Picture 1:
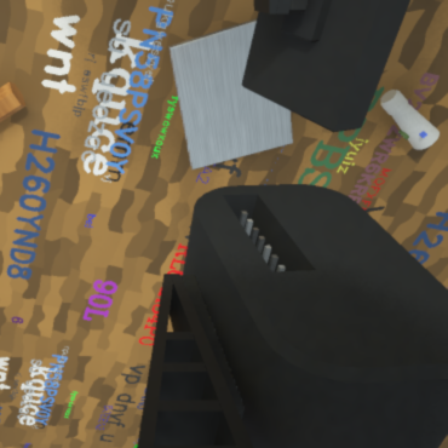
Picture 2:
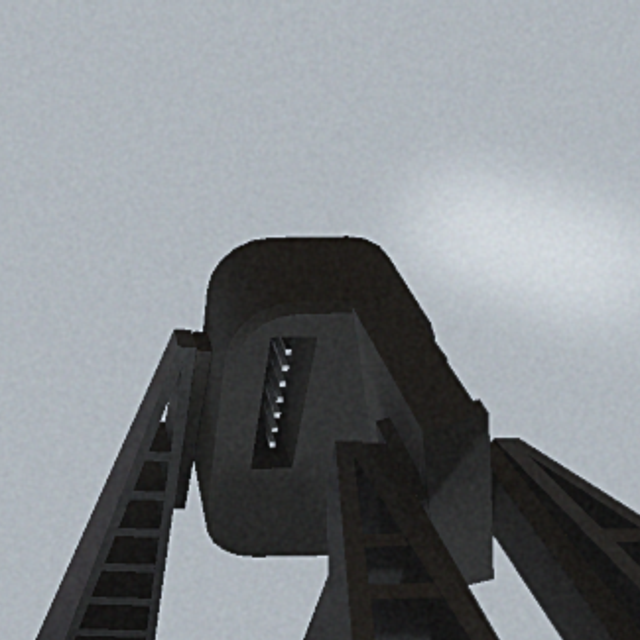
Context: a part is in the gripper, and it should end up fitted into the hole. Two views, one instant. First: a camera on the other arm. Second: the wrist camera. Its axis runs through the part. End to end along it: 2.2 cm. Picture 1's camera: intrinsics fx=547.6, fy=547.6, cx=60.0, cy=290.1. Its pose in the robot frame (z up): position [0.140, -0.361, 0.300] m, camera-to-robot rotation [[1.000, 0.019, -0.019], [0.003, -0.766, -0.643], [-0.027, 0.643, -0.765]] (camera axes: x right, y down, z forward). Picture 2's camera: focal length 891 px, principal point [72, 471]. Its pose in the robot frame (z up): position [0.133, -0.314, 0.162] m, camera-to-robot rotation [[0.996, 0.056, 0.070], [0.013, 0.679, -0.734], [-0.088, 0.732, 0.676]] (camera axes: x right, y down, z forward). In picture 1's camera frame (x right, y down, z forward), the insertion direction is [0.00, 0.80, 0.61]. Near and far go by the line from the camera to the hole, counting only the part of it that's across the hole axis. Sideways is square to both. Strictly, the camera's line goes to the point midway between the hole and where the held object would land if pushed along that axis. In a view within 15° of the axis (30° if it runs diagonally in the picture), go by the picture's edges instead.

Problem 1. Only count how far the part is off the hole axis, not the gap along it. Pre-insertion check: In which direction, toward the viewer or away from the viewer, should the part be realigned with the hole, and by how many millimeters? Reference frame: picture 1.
Toward the viewer, 15.2 mm
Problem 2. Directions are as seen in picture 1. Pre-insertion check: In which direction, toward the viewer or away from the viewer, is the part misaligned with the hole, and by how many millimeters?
Away from the viewer, 15.2 mm
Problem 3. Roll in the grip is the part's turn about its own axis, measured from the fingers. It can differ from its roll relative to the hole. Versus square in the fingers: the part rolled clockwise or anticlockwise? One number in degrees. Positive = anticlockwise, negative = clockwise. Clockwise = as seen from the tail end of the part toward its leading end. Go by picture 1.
+17.9
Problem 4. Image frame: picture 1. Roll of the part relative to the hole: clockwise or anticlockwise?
Anticlockwise
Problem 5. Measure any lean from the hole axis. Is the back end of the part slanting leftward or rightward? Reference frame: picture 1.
It slants rightward.
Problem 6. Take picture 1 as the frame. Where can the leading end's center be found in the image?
[296, 106]
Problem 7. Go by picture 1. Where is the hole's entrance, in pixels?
[264, 228]
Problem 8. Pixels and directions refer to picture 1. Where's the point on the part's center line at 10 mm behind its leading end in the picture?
[317, 35]
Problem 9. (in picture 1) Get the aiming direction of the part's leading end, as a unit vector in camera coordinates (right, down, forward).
[-0.04, 0.79, 0.61]
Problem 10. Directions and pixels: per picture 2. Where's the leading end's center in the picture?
[385, 375]
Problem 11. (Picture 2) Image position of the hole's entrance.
[282, 406]
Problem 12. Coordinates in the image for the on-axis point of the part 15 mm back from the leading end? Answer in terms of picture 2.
[434, 463]
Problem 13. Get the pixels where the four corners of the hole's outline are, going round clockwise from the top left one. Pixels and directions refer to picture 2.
[270, 337], [317, 336], [292, 468], [250, 469]
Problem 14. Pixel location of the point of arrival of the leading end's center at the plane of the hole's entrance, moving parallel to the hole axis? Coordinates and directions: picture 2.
[354, 315]
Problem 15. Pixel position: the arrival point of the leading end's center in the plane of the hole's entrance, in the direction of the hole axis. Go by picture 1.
[275, 185]
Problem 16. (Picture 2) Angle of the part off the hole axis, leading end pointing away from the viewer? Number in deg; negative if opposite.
-1.4
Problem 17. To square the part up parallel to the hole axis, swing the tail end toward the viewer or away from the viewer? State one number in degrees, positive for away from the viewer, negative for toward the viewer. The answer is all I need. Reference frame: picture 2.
-1.4
